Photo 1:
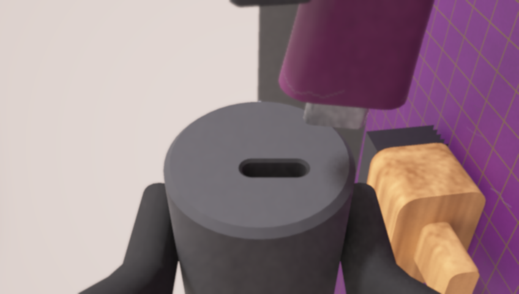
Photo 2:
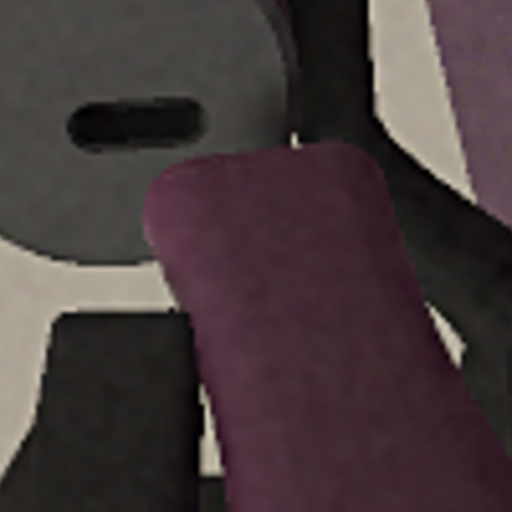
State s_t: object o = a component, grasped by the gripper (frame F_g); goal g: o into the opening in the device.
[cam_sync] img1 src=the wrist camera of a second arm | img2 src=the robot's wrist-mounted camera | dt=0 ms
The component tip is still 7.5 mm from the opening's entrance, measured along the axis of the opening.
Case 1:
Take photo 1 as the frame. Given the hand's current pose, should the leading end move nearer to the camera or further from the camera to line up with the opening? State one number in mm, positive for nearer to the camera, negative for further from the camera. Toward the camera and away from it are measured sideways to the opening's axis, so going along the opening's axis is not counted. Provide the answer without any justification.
1.2
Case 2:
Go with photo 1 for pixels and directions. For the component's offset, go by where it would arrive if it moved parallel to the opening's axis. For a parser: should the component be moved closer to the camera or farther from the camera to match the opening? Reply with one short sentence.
It should be moved closer to the camera.
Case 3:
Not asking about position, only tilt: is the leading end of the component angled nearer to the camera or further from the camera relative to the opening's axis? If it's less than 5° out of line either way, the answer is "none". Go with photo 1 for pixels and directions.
none
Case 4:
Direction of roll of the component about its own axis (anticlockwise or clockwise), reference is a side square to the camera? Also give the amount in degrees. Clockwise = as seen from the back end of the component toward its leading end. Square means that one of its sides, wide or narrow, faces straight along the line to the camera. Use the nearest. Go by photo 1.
Anticlockwise, 15.6°
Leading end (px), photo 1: [333, 122]
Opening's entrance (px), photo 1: [274, 167]
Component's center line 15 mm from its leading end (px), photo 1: [363, 12]
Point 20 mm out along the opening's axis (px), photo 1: [277, 34]
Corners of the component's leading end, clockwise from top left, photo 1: [302, 115], [362, 120], [364, 130], [303, 124]
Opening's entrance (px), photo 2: [137, 124]
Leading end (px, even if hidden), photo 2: [249, 164]
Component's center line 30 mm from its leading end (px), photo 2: [352, 442]
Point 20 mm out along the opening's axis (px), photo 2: [138, 281]
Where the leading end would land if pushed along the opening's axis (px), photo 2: [243, 112]
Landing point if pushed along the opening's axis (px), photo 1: [327, 165]
